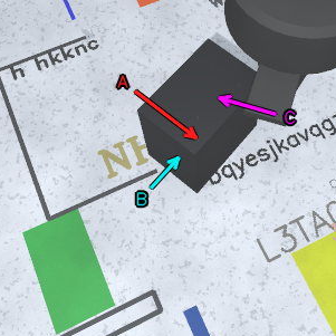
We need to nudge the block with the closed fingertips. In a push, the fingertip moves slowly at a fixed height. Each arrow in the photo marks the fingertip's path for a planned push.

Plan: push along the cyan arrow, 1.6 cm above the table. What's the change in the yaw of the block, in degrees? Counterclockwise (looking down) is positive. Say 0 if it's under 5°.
0
